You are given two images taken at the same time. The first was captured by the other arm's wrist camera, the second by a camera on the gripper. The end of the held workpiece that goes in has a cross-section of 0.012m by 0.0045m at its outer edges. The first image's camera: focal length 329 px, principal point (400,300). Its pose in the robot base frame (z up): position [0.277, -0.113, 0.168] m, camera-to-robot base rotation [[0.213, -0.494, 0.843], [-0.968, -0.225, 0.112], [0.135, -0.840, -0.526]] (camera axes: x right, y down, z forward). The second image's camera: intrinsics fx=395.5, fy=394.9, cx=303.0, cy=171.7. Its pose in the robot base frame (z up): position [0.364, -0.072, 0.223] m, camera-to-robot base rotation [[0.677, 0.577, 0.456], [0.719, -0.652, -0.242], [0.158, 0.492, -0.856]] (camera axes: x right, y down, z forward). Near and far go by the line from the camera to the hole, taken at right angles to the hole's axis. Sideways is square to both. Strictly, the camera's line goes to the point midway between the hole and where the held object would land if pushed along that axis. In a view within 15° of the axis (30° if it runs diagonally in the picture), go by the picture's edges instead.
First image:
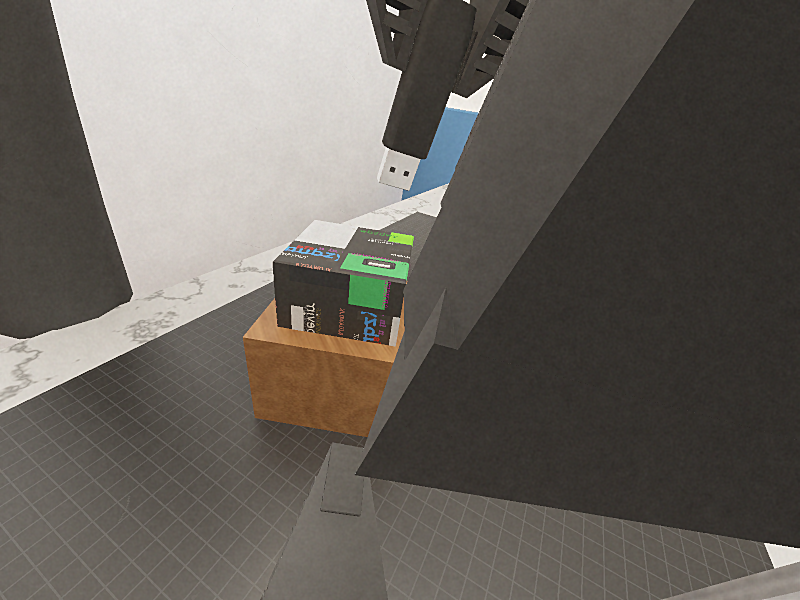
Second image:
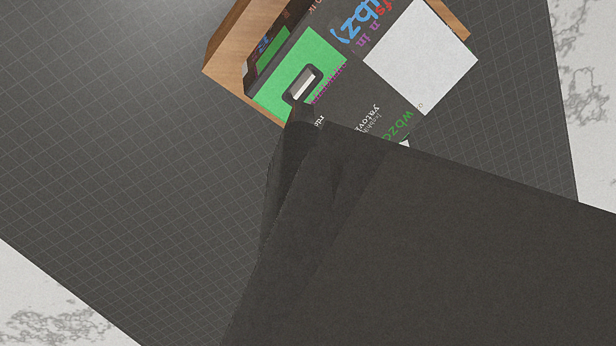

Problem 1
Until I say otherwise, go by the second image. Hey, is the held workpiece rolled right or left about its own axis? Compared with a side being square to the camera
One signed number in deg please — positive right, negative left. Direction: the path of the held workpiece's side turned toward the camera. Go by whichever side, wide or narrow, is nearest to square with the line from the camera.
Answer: 18
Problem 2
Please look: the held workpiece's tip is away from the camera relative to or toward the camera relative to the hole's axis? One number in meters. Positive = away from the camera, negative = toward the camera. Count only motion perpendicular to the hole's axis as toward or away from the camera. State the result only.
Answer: -0.005
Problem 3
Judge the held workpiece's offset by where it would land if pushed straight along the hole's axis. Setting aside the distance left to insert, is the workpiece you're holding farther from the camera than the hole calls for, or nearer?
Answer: Nearer
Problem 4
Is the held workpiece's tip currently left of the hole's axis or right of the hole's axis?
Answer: left
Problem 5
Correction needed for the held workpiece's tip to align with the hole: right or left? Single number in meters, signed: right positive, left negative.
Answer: 0.006
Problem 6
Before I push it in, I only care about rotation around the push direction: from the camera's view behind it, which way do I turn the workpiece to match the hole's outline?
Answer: Clockwise
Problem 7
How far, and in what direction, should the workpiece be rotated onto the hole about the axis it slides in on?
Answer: 20 degrees clockwise
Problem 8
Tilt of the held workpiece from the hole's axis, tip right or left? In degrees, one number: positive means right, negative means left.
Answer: 11
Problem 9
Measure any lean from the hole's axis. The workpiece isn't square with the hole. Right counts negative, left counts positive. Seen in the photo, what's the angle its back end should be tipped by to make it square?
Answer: -11°
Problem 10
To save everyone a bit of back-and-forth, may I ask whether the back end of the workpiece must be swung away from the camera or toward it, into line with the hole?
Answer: Toward
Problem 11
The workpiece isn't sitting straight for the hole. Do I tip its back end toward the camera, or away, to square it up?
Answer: Toward
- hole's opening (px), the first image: (379,263)
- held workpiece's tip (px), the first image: (392,184)
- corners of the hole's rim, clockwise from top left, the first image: (366,259), (393,263), (392,268), (364,264)
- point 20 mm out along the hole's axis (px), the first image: (384,220)
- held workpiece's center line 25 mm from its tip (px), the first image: (417,110)
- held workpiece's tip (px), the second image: (295,123)
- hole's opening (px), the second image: (302,86)
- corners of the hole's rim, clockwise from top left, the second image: (309,65), (321,75), (296,106), (283,97)
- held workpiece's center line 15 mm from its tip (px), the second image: (294,162)
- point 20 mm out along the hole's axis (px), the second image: (313,108)
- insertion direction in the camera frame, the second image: [-0.16, -0.49, 0.86]
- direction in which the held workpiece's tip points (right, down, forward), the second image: [0.00, -0.61, 0.79]
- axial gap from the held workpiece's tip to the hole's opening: 0.036 m
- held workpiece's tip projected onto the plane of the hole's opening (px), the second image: (279,78)
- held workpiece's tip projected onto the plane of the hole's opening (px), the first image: (382,272)
